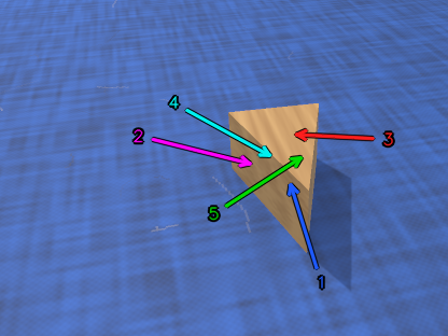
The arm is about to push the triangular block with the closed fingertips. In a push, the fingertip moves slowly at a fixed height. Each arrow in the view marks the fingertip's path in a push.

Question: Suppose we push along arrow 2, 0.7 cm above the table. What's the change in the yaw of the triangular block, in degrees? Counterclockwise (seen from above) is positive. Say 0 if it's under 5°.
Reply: -21
